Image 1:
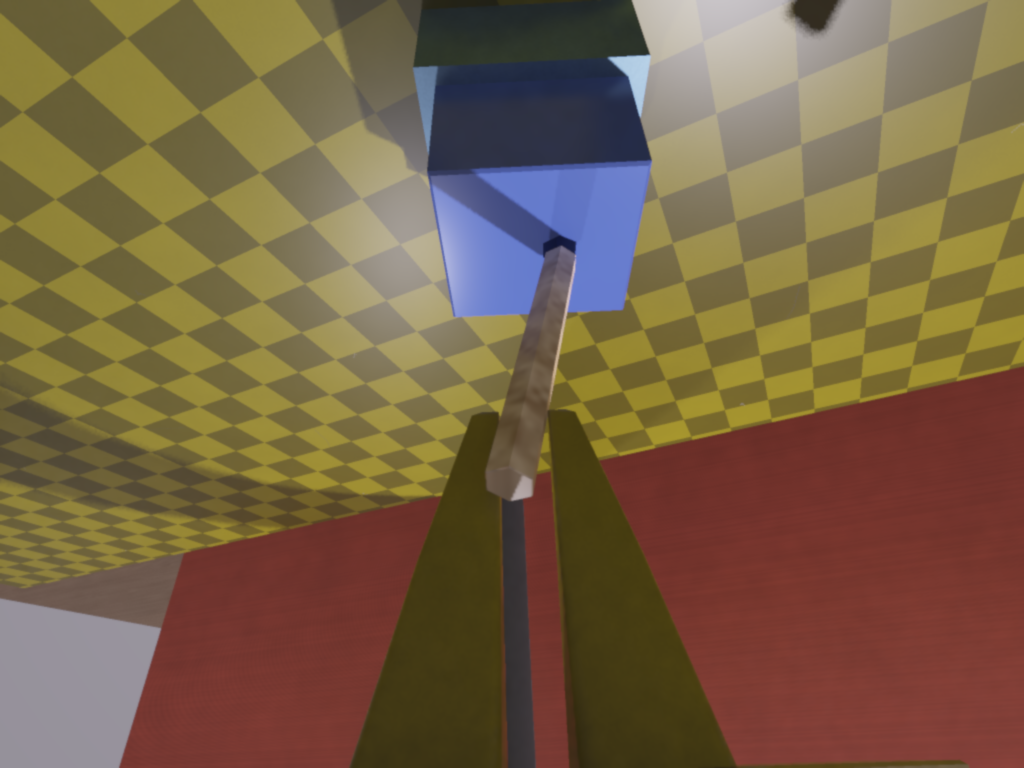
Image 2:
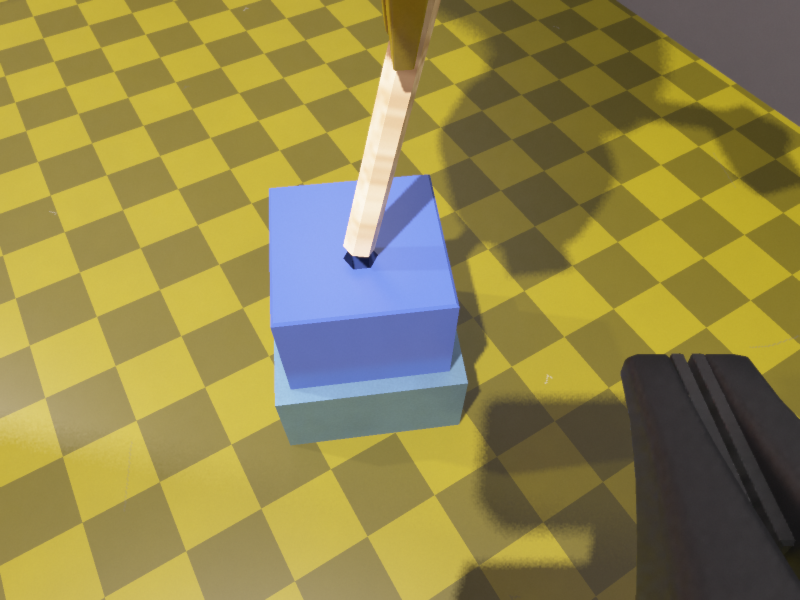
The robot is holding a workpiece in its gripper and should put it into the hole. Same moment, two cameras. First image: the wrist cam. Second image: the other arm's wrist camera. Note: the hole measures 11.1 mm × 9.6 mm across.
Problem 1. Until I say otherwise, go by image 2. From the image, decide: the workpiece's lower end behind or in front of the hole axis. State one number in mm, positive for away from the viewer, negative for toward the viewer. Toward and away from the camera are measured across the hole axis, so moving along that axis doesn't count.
0.0

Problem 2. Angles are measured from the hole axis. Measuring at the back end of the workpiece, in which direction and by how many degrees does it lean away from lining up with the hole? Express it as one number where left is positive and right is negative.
-15°

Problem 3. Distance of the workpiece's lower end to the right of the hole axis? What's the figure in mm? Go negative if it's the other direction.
-0.4

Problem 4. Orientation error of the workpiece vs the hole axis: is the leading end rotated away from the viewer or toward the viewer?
Toward

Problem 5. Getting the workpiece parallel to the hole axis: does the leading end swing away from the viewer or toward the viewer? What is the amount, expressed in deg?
12° away
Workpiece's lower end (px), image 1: (560,261)
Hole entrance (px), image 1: (559,249)
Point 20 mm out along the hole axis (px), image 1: (564,301)
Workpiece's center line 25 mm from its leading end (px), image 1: (549,308)
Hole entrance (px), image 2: (360,256)
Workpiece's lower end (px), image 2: (358,248)
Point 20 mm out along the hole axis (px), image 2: (357,213)
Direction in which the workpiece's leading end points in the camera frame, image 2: [-0.24, 0.72, 0.65]
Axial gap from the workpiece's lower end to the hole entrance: 4.3 mm
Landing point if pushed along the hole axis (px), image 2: (359,256)
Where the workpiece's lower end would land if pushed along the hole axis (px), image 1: (559,250)

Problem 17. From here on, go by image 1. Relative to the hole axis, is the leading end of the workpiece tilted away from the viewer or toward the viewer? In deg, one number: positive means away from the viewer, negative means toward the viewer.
+16

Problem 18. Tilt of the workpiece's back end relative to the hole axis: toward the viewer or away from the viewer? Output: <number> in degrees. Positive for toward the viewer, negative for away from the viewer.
+16
